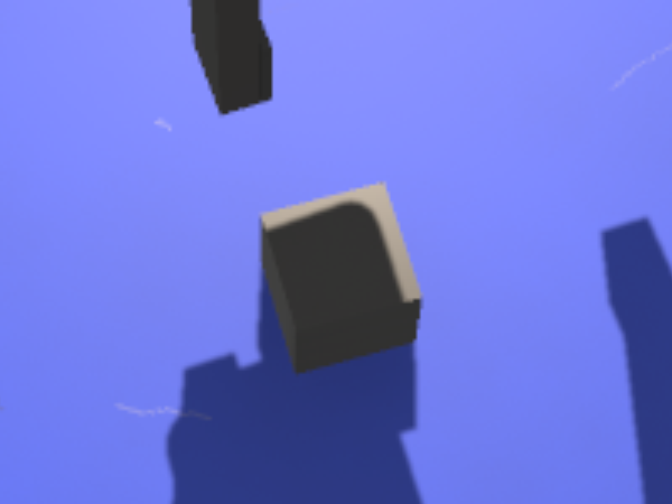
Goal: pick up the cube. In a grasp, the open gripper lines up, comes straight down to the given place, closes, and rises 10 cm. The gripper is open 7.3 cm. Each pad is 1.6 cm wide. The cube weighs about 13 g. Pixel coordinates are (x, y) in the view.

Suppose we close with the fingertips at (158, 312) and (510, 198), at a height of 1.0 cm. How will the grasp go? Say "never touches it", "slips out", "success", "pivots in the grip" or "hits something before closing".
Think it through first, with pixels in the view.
Way in: clear.
The fingers overlap it by 1.5 cm from their tips.
Width at the pads: 2.4 cm
Once gripped, the pads press on it head-on.
Weight: about 13 g
Center of mass: (339, 279), 0.8 cm horizontally from the middle of where it's gripped
The pads can hold that.
Answer: success
